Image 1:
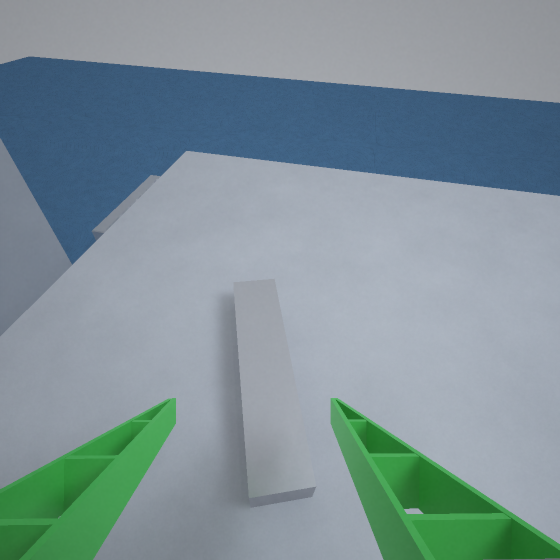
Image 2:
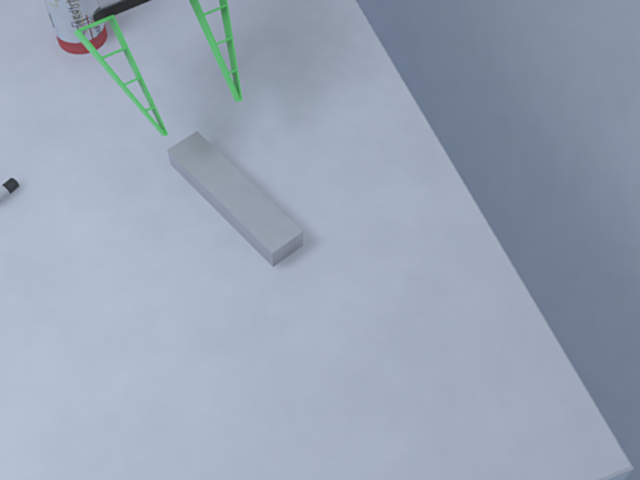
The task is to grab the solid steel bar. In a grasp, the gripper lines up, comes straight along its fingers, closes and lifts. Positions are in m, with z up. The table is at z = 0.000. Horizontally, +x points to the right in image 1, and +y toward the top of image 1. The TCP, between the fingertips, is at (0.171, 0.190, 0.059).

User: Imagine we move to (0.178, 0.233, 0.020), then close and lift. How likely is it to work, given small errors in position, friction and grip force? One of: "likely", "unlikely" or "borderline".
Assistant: borderline

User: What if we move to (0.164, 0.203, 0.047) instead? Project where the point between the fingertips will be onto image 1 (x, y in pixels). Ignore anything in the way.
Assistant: (240, 393)

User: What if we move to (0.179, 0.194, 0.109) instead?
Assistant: (275, 331)
